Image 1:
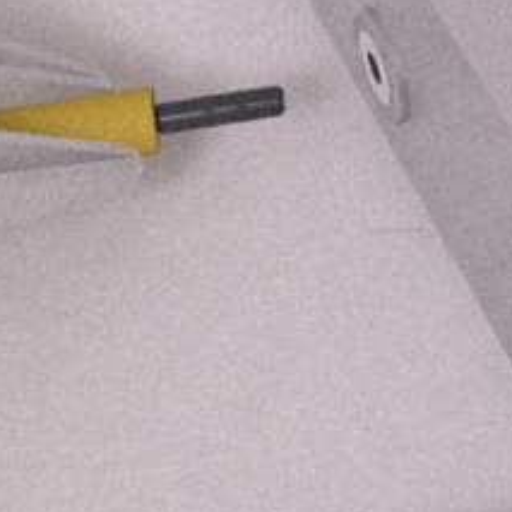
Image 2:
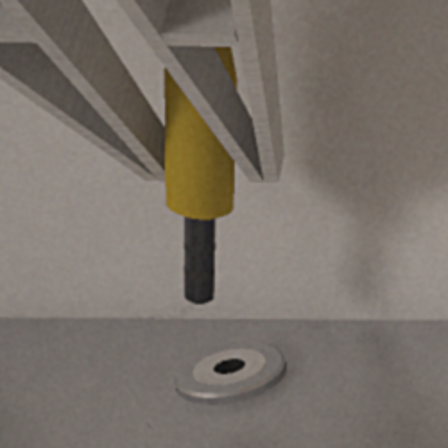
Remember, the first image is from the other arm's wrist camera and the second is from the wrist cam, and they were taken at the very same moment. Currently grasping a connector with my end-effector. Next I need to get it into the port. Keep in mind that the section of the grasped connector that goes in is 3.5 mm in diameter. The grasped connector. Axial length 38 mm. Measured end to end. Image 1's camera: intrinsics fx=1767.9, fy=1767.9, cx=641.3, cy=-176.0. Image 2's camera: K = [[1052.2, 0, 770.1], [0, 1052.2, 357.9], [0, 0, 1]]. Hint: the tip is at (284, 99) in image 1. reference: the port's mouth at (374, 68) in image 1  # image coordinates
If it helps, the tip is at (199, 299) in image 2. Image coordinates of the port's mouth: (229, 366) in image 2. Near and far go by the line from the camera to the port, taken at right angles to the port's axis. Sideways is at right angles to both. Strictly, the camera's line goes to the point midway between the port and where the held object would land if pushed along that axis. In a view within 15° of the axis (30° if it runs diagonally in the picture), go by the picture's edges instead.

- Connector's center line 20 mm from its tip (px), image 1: (99, 128)
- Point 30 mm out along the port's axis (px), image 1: (115, 160)
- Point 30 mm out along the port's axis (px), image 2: (170, 160)
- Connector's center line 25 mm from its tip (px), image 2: (200, 122)
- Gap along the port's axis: 11.1 mm
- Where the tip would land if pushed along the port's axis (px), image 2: (219, 370)
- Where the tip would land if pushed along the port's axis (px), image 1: (377, 66)
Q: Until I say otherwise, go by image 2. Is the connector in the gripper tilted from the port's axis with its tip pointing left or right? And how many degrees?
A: Left, 13 degrees
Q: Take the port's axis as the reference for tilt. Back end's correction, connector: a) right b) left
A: b
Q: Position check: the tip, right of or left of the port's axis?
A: Left
